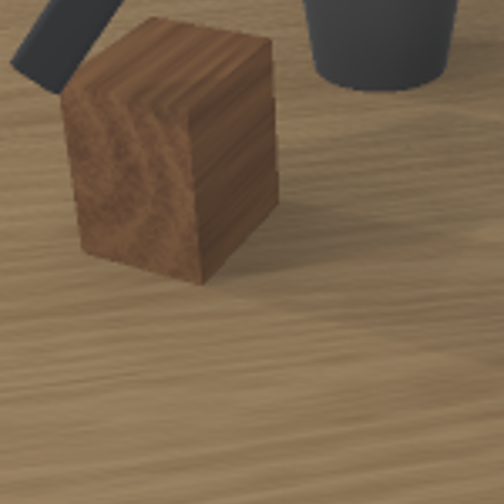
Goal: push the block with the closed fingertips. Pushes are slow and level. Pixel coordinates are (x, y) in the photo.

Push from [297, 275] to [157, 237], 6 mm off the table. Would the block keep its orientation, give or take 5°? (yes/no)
no
